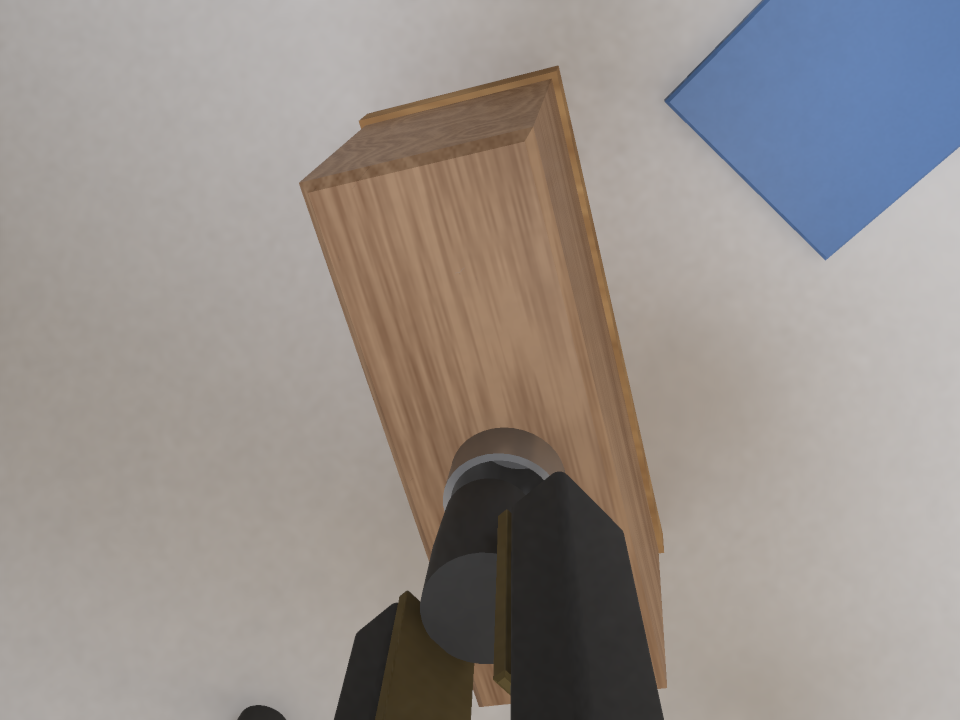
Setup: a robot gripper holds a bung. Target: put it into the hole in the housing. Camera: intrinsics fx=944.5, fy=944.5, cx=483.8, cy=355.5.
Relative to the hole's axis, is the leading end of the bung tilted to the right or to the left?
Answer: Left
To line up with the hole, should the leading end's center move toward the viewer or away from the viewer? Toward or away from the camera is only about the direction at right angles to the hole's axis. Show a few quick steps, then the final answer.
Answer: Leading end at (489, 518), hole at (502, 505)
Gap along the axis ≈ 2.3 mm
Pushed straight in, it lands at (491, 510)
Its miss has a component of 7.1 px away from the viewer
Scale that way ≈ 5.22 px/mm
Offset = 7.1 / 5.22 = 1.4 mm
So: Toward
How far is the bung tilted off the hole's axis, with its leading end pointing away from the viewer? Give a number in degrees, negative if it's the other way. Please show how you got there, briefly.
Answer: Leading end at (489, 518)
20 mm back along its center line: (486, 591)
If it were straight, that would be at (471, 602)
The difference has a component of 13.1 px toward the viewer
At about 5.72 px/mm, that's 13.1 / 5.72 = 2.3 mm
Its tail end leans asin(2.3 / 20) = 7° that way, so its leading end points away from the viewer
So: 7
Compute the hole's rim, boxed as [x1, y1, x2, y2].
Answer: [451, 460, 554, 548]
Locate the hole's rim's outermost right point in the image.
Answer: (554, 516)
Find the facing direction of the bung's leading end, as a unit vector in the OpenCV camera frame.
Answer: [0.03, -0.33, 0.94]
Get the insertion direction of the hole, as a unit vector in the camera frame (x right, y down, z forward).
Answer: [0.13, -0.42, 0.90]
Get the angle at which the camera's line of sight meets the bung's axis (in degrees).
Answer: 29°
